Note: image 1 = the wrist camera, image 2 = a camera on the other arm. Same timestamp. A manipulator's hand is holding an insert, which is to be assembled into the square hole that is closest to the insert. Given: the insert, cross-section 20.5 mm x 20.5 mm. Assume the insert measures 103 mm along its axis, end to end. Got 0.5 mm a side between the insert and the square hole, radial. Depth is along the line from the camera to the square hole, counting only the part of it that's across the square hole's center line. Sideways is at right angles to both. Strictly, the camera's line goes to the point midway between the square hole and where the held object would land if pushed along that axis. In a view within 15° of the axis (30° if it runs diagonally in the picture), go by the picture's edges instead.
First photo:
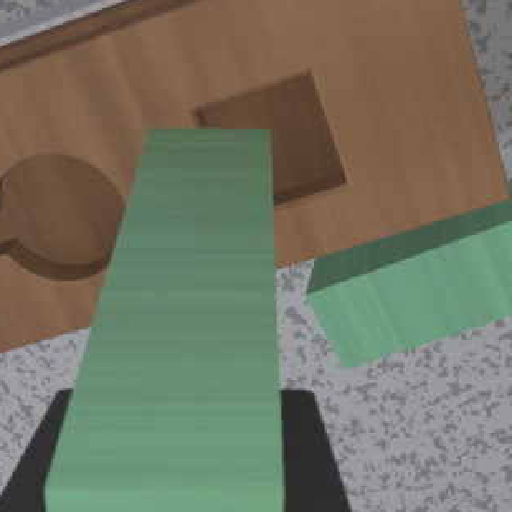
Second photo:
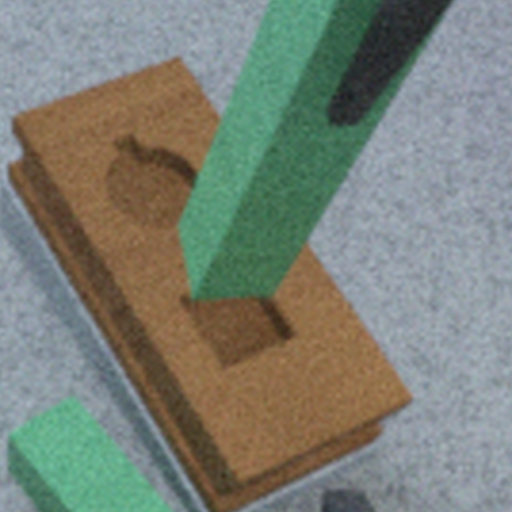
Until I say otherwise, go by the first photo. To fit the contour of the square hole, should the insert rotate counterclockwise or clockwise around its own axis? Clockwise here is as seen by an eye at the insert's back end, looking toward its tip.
Counterclockwise

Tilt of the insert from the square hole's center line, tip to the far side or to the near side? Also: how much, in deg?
Far side, 1°

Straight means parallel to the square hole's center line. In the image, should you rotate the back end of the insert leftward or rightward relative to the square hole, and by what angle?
Leftward, 2°

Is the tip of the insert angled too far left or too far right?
Too far left

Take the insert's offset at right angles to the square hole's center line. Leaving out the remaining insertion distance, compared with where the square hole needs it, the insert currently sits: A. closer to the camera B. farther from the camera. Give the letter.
B

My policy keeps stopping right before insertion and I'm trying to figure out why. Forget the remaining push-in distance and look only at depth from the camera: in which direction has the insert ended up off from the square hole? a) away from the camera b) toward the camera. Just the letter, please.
a
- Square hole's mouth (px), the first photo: (272, 149)
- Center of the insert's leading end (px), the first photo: (210, 186)
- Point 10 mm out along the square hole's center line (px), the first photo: (270, 168)
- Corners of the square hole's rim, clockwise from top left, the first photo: (194, 112), (311, 73), (348, 184), (236, 220)
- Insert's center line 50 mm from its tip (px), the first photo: (196, 317)
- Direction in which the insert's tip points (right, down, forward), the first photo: [0.01, -0.48, 0.88]
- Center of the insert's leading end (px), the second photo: (225, 260)
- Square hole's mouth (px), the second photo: (238, 316)
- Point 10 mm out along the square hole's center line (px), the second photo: (248, 296)
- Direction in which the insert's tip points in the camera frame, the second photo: [-0.14, 0.36, 0.92]
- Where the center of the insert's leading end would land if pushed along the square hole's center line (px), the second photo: (217, 281)
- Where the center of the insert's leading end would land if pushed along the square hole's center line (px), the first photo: (214, 166)

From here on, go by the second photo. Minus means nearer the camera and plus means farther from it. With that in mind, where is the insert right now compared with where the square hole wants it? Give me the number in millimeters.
+7.0 mm

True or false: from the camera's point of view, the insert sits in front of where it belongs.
False

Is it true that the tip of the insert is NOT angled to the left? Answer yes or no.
no
